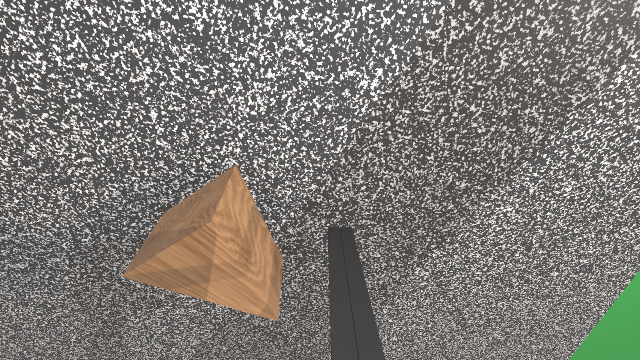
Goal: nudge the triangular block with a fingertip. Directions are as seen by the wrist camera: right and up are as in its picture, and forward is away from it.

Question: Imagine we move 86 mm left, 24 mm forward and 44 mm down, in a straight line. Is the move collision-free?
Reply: No.
